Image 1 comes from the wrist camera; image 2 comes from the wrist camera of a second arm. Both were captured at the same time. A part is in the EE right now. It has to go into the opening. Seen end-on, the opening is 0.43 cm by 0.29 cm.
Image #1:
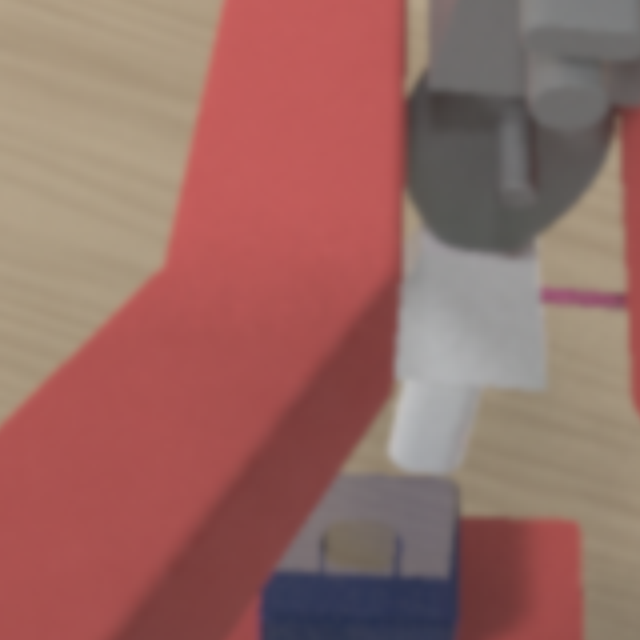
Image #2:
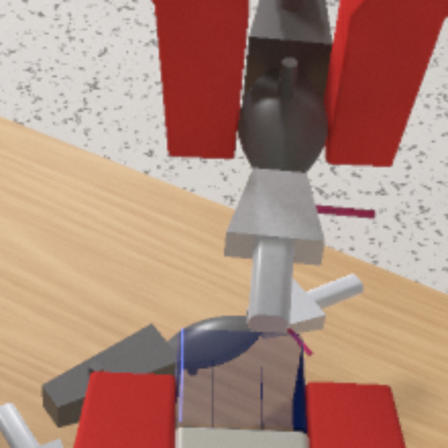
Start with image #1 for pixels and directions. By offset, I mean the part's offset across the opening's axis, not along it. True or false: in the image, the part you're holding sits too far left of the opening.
False
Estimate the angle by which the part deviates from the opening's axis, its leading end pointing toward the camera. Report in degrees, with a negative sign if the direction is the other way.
-2
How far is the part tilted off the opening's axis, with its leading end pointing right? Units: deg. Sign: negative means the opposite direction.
-4
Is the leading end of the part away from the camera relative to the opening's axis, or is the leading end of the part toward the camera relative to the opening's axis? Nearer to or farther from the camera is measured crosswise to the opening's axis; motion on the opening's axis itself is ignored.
away
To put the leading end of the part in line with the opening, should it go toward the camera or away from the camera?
toward
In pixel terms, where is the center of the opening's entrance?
[361, 544]
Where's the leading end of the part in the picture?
[426, 452]
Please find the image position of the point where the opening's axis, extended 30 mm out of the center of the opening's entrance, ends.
[383, 210]
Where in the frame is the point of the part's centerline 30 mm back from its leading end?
[512, 107]
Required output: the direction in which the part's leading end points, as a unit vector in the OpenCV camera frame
[-0.10, 0.59, 0.80]
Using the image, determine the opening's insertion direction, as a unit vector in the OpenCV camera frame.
[-0.03, 0.62, 0.79]
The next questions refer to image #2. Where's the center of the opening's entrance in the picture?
[236, 364]
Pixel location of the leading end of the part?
[268, 324]
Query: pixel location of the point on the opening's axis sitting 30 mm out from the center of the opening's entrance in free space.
[234, 144]
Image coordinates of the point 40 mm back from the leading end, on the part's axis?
[287, 52]
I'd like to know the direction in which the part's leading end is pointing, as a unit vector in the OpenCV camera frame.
[-0.10, 0.81, -0.58]
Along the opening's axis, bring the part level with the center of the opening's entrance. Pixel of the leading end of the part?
[270, 379]
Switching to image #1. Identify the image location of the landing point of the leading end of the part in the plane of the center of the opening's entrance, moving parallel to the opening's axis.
[419, 518]
